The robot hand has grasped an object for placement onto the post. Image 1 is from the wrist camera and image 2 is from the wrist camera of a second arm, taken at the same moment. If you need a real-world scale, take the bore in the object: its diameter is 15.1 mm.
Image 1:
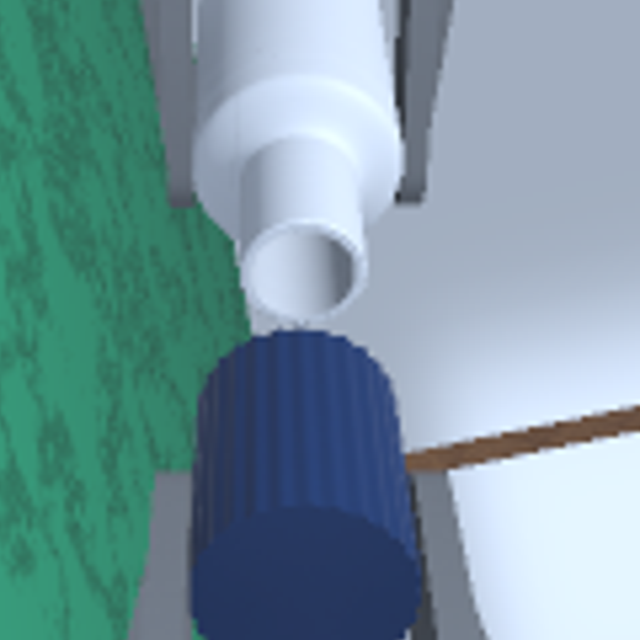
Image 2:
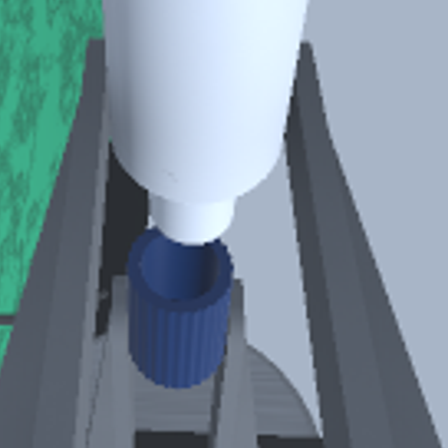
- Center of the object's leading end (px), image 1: [296, 413]
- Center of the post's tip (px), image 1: [303, 275]
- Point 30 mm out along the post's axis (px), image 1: [313, 451]
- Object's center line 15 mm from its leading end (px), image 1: [299, 502]
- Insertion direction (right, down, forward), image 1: [0.04, -0.66, 0.75]
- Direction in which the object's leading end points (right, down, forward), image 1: [0.05, -0.57, 0.82]
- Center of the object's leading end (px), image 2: [179, 265]
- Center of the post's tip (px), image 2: [191, 206]
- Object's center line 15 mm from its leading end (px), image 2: [177, 307]
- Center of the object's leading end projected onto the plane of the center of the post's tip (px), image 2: [182, 202]
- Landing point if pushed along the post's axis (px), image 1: [290, 281]

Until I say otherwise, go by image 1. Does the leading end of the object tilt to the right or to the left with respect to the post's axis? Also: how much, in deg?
0°

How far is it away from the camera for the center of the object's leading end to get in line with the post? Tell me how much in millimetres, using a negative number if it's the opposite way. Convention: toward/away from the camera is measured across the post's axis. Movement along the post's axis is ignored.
-1

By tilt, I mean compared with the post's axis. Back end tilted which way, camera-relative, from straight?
Toward the camera.
